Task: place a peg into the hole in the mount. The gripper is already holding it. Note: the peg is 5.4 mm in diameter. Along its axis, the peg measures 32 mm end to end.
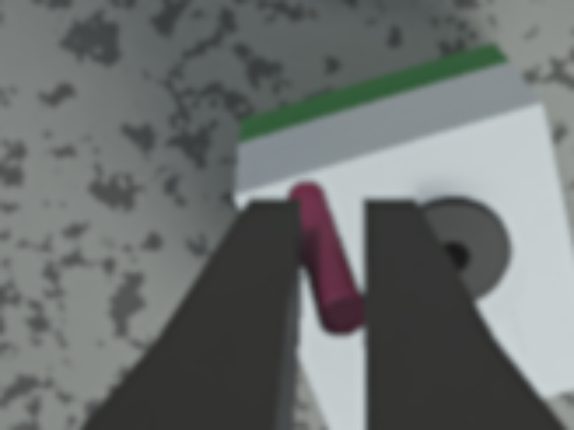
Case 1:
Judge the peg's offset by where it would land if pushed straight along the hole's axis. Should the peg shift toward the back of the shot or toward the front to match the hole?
Toward the back
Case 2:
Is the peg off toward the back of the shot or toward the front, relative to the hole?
Toward the front
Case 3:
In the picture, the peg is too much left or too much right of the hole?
Too much left
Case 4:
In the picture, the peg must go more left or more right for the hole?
More right
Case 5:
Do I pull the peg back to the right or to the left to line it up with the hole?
right
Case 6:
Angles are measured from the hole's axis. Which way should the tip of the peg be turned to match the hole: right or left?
Right
